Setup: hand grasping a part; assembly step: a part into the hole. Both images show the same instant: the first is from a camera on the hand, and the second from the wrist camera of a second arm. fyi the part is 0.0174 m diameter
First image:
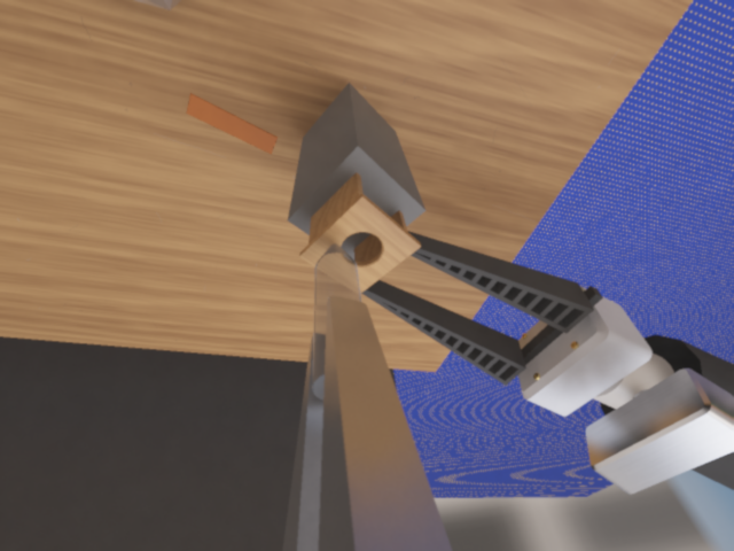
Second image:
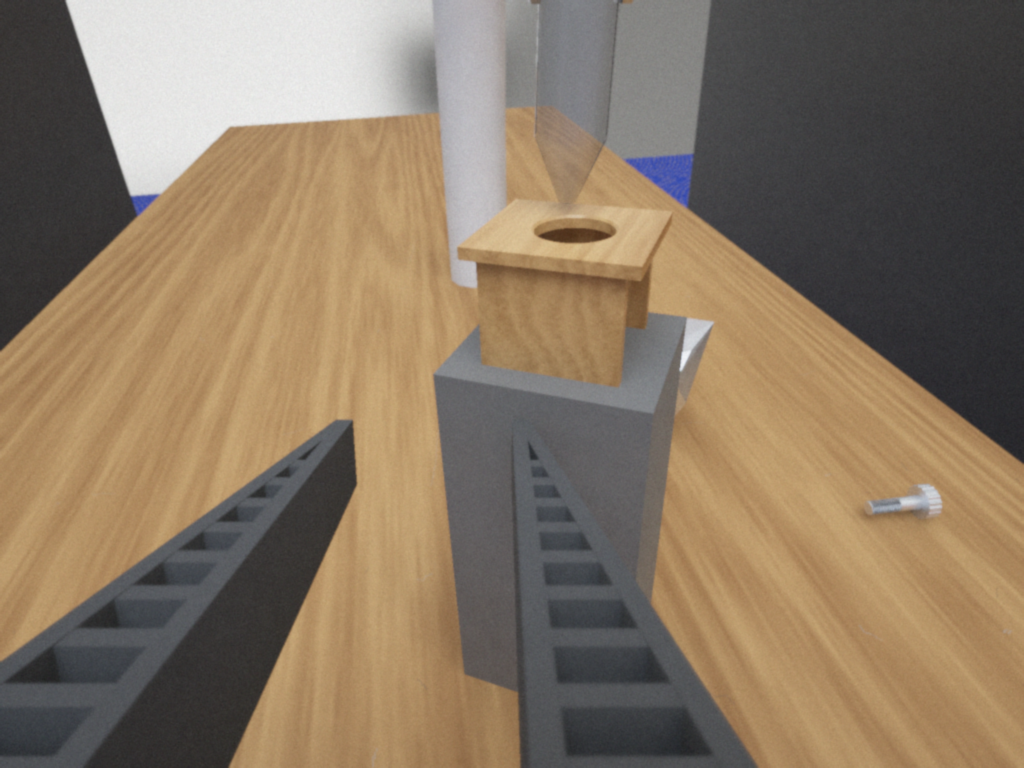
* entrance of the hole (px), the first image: [361, 250]
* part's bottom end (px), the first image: [334, 247]
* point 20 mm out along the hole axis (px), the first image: [364, 279]
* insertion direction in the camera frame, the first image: [-0.07, -0.67, 0.74]
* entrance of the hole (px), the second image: [574, 228]
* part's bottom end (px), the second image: [566, 201]
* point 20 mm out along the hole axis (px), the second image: [576, 140]
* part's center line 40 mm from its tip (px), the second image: [577, 19]
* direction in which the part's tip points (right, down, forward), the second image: [0.00, 0.84, 0.55]
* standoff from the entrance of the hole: 2.8 mm
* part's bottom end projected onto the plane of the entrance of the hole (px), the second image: [566, 212]
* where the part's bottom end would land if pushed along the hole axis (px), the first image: [334, 243]
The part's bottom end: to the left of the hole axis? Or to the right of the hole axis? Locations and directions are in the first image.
left
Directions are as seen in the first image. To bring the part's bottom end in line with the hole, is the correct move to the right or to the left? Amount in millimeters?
right, 12.1 mm
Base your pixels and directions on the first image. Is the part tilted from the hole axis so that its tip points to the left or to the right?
left
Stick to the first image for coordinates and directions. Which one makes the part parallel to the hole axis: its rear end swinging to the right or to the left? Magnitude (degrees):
left, 2°
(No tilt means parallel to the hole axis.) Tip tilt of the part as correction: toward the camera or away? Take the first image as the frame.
As correction, the tip should be tilted 2° toward the camera.
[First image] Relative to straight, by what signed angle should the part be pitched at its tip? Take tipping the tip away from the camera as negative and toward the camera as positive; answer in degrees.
+2°
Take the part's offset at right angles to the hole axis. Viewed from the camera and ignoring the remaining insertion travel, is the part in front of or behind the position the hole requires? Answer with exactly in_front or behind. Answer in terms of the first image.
in_front
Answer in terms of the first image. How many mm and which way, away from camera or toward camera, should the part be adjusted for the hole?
4.4 mm away from the camera.
